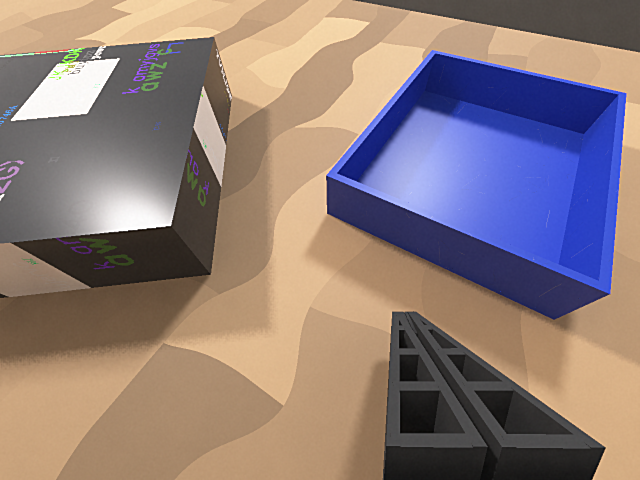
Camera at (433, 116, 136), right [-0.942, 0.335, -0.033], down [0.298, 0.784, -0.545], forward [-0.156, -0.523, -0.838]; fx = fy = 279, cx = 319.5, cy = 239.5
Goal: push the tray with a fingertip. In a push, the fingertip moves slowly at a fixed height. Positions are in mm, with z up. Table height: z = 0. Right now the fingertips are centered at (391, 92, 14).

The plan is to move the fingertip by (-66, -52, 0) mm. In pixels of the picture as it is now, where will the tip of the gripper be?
(462, 195)

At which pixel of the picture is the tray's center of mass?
(474, 160)

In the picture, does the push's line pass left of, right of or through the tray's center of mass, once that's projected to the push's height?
Through it

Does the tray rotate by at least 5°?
No.

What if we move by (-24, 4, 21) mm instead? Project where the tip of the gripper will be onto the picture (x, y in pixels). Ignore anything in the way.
(478, 292)

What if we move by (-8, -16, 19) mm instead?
(412, 263)

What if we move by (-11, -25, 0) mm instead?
(398, 264)

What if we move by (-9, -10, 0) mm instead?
(410, 293)
